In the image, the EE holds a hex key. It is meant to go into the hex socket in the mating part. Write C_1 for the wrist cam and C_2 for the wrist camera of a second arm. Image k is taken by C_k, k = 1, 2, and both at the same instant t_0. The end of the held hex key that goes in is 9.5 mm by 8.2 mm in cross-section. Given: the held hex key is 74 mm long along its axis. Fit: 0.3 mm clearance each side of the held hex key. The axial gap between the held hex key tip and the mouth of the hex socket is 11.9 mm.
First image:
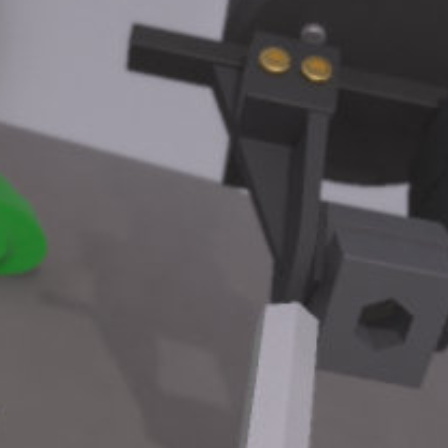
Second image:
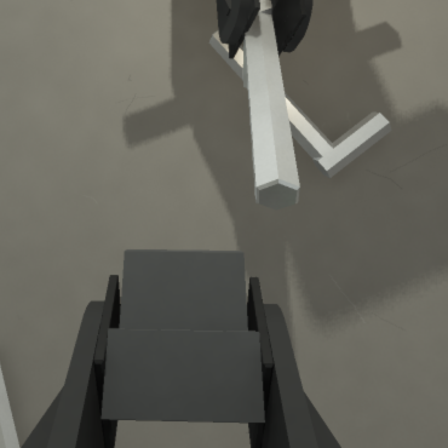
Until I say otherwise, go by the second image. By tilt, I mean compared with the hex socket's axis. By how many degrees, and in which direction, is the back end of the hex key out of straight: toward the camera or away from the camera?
21°, away from the camera
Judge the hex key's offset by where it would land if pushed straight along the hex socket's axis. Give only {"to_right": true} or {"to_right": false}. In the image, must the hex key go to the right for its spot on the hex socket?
{"to_right": false}
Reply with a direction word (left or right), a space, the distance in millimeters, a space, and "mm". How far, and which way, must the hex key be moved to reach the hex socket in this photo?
left 18 mm
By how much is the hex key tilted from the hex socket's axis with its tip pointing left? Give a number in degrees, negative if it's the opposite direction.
+1
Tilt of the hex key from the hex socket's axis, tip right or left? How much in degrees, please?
1 degree left
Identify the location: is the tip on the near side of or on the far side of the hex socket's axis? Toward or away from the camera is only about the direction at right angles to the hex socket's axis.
near side
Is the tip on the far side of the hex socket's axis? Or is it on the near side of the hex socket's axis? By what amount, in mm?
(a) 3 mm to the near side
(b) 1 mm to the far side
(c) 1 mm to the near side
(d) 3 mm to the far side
c
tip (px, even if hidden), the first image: x=287, y=320
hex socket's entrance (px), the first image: x=383, y=325
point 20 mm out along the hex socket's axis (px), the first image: x=406, y=384
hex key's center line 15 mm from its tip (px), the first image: x=279, y=396
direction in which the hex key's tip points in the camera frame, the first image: [0.16, -0.74, 0.65]
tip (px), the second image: x=277, y=197
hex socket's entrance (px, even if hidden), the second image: x=183, y=261
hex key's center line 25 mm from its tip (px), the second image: x=267, y=112
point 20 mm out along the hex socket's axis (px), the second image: x=184, y=162
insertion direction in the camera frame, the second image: [-0.02, 0.88, -0.47]
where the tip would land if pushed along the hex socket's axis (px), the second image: x=283, y=260
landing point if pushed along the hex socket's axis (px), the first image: x=282, y=289
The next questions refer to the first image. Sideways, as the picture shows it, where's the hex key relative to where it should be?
Too far left
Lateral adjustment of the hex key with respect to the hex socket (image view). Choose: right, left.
Right
